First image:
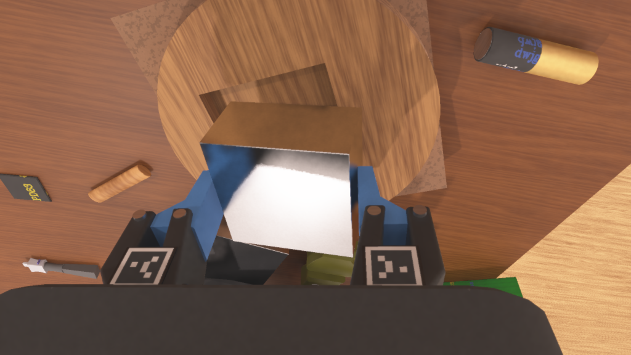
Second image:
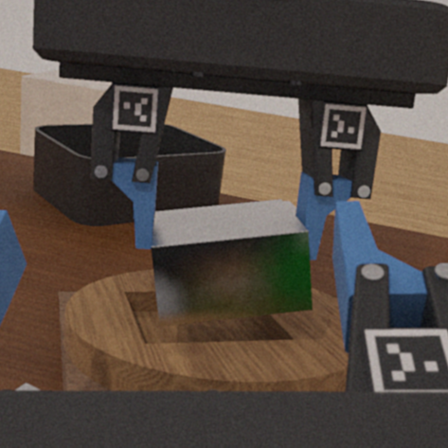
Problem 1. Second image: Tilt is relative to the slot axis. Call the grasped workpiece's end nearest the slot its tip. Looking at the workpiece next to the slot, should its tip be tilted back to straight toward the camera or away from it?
Its tip should be tilted back toward the camera.
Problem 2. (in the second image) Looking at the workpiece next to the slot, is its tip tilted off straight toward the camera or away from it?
Its tip is tilted off away from the camera.
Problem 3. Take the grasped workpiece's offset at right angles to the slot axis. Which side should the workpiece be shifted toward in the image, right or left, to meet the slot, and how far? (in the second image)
Left, 10.2 mm
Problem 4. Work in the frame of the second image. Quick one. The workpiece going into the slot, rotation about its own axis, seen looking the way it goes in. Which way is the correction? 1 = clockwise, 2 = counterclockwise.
2
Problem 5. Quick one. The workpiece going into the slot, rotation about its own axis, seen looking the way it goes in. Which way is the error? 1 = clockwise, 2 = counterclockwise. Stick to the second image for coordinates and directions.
1
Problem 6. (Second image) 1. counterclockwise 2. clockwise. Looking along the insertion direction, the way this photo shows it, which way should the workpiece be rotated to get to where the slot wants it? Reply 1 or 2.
1
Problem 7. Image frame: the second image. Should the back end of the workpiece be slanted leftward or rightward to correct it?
It should be slanted rightward.
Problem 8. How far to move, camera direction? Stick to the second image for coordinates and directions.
4.0 mm away from the camera.
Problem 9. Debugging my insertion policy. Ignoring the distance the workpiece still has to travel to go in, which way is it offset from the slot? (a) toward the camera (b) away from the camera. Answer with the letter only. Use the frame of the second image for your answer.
a
